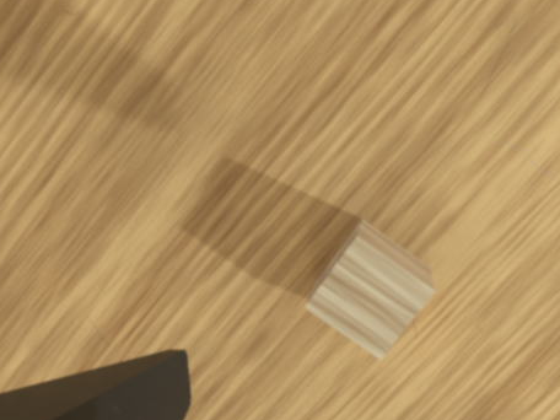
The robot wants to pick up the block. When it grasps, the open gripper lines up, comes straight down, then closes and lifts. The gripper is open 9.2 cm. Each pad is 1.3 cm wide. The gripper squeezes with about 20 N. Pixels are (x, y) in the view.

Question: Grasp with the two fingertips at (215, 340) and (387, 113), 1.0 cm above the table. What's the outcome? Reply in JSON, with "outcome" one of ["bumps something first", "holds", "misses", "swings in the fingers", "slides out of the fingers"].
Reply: {"outcome": "misses"}
